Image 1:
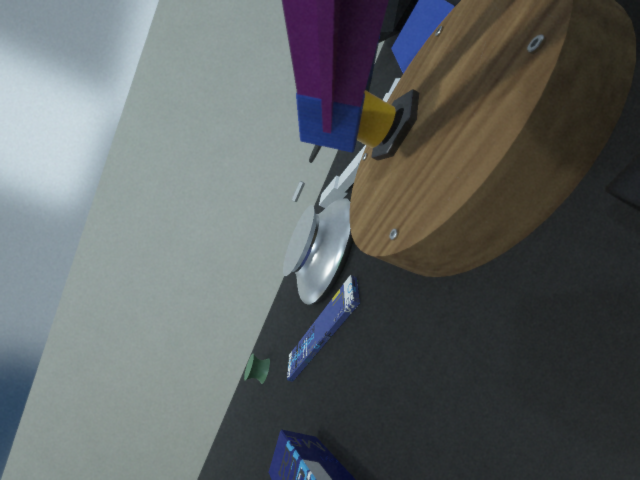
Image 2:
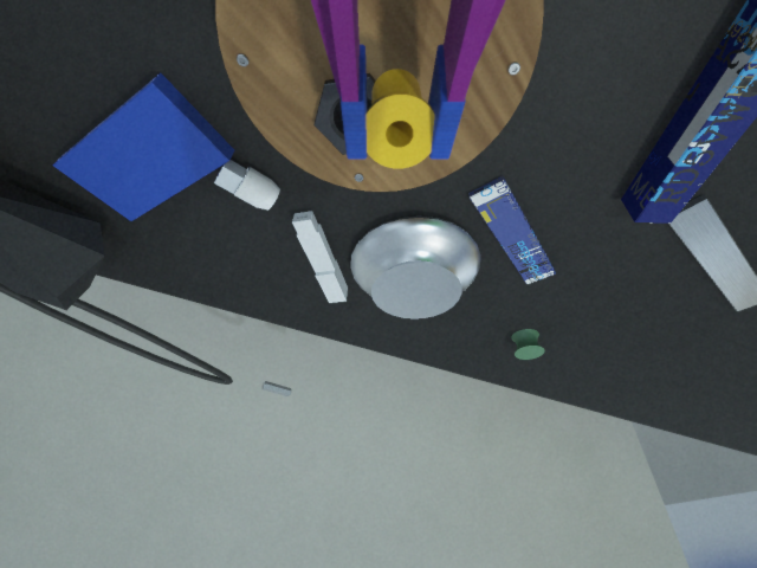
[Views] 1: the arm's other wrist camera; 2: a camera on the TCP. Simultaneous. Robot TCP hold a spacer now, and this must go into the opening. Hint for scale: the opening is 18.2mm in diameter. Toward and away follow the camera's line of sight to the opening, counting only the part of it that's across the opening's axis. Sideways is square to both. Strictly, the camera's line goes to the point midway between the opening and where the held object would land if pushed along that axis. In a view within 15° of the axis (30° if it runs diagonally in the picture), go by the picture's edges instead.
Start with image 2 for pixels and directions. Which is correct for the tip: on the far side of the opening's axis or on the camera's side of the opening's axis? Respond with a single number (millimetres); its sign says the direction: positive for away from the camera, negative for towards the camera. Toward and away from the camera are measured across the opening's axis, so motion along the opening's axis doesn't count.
-15.7

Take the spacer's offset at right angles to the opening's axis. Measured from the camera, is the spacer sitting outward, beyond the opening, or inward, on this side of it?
Inward

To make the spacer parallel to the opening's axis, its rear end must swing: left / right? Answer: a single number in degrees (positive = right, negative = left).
-1

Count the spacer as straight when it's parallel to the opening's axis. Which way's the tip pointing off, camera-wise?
Away from the camera.

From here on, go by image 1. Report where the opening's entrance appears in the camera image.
(390, 125)

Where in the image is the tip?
(381, 127)

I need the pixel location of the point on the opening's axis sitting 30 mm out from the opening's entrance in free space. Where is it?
(334, 95)

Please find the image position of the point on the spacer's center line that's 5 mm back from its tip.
(371, 121)

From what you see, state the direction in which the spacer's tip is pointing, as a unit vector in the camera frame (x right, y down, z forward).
[0.89, 0.34, 0.32]

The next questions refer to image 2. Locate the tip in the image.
(396, 95)

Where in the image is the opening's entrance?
(354, 119)

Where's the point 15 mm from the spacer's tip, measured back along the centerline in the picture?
(397, 113)

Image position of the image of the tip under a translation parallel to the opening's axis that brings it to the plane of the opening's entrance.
(396, 83)

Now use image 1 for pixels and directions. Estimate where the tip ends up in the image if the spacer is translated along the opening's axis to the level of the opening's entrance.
(402, 137)
